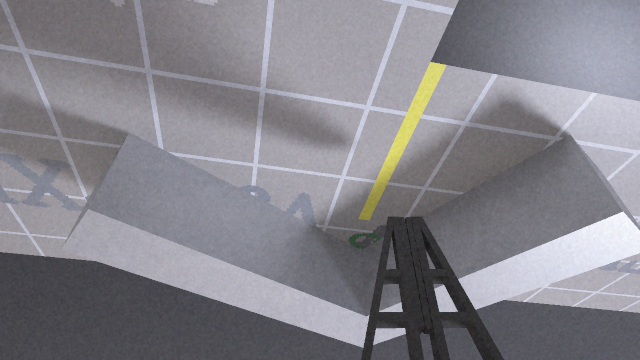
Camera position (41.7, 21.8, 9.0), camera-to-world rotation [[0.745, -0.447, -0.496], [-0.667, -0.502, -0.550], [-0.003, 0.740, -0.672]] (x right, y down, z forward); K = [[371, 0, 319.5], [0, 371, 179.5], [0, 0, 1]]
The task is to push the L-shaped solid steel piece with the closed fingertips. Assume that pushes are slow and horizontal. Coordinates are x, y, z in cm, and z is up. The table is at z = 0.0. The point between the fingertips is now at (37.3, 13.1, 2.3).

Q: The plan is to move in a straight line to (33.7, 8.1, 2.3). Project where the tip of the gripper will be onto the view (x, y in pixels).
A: (394, 305)

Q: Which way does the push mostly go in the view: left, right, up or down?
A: down

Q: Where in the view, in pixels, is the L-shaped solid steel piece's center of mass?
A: (352, 256)

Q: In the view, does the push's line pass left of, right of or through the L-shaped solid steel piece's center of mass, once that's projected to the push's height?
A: Right of it

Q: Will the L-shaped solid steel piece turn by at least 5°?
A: Yes.

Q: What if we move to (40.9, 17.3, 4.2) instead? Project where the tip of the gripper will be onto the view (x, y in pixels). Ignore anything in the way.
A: (468, 118)
